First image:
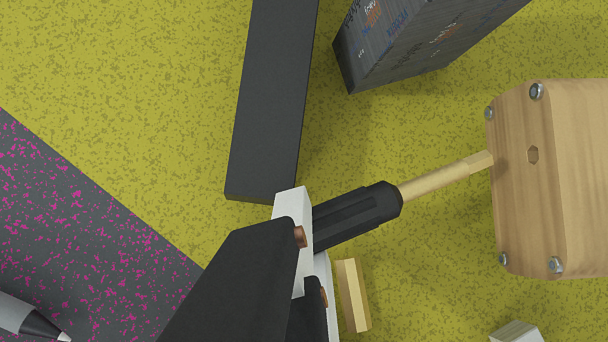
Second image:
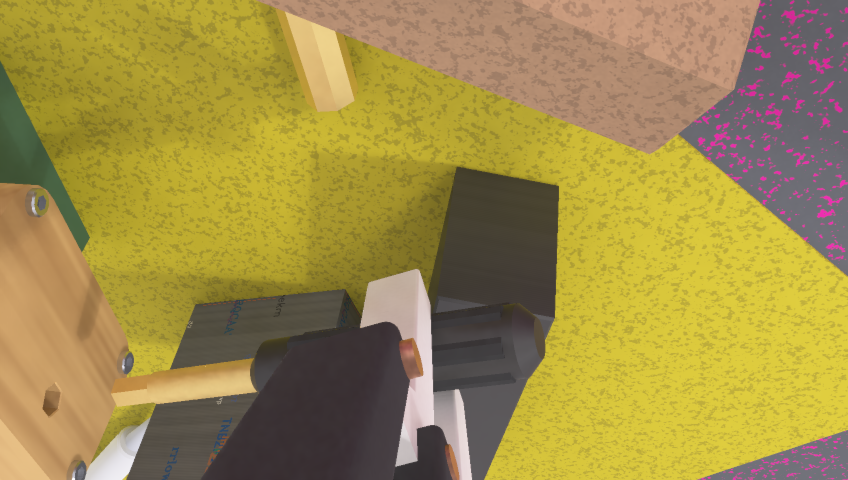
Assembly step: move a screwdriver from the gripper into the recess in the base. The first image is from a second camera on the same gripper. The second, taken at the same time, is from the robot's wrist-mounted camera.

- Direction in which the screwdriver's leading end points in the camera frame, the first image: [0.92, -0.36, 0.16]
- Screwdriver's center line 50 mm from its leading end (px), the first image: [359, 211]
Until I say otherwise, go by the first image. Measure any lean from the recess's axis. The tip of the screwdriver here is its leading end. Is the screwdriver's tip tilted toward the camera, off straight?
No.
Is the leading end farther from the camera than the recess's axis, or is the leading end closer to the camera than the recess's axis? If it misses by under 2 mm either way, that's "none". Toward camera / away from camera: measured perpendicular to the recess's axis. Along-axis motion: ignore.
Farther
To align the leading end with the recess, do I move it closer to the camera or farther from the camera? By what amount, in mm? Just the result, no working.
Closer, 3.4 mm
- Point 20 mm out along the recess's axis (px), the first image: [478, 156]
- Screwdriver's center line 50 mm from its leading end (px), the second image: [322, 366]
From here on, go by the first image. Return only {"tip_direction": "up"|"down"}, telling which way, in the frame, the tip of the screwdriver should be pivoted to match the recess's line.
{"tip_direction": "down"}
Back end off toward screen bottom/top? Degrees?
Toward screen bottom, 19°
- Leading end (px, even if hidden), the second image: [120, 392]
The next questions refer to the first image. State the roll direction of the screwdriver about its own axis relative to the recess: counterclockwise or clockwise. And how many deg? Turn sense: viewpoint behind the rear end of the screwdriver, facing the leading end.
Clockwise, 24°
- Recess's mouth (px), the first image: [532, 154]
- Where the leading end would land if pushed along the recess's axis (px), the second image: [59, 386]
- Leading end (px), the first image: [488, 157]
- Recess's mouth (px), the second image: [52, 399]
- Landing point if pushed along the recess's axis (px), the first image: [526, 156]
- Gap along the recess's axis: 14.2 mm
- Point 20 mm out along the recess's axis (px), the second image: [140, 408]
